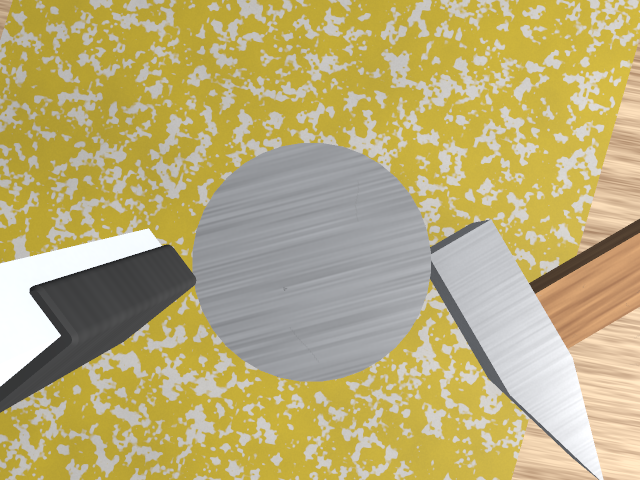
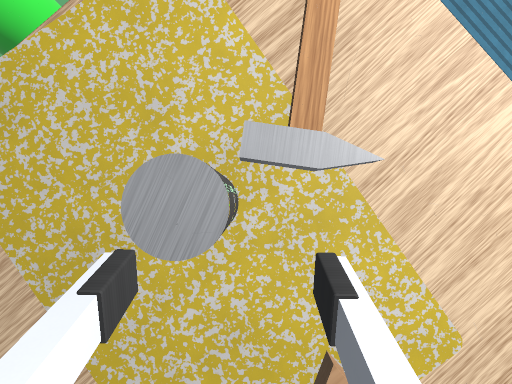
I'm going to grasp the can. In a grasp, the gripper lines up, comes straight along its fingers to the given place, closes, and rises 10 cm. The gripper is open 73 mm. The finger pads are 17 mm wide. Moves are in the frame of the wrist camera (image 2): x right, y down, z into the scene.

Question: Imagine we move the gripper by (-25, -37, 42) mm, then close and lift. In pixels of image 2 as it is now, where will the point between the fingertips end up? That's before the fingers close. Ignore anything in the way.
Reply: (185, 184)

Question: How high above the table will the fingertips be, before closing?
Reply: 121 mm

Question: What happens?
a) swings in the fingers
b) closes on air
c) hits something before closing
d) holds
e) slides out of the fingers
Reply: d

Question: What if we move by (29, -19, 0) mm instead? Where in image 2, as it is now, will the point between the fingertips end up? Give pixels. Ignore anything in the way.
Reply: (296, 226)

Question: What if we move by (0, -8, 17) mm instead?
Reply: (229, 247)

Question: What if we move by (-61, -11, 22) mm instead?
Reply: (101, 239)

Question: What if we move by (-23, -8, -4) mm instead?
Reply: (167, 255)

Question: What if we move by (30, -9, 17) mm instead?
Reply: (294, 244)

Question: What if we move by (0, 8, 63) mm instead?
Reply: (234, 261)

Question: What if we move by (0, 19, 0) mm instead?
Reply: (225, 319)

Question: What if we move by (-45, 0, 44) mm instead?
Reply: (149, 253)
